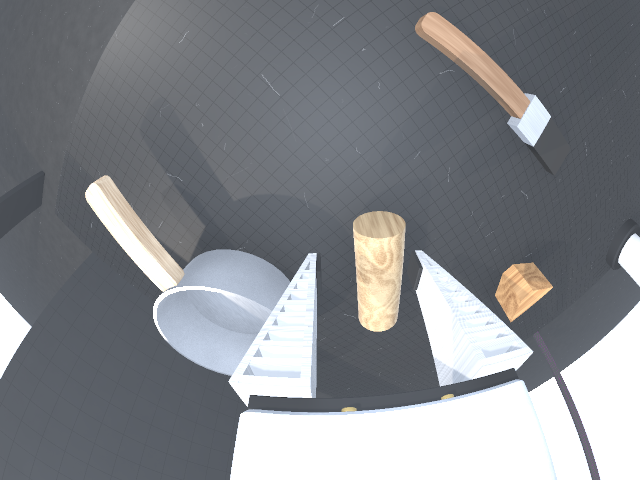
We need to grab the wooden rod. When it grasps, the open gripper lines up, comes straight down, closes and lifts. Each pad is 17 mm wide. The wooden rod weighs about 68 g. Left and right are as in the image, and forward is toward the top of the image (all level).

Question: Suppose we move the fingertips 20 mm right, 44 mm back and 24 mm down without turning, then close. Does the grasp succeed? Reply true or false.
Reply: false
